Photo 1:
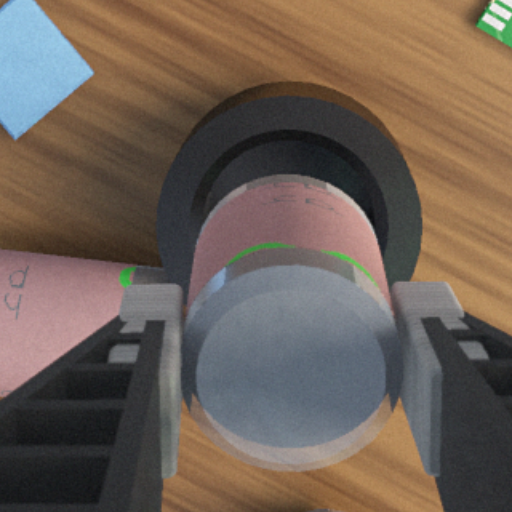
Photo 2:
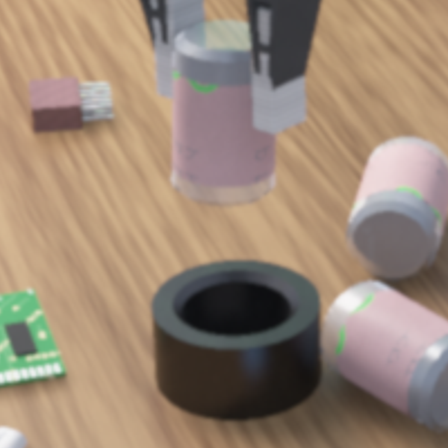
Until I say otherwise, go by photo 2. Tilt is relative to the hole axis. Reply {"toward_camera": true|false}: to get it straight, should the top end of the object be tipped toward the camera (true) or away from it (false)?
{"toward_camera": true}

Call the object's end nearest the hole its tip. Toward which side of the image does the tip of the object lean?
Left

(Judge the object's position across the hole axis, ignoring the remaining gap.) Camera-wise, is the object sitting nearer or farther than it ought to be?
nearer

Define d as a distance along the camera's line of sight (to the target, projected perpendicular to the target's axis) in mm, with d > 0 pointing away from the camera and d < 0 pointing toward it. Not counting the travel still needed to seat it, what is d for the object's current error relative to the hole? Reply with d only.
-2.0

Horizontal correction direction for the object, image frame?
right

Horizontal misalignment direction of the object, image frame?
left

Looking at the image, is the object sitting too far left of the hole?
Yes
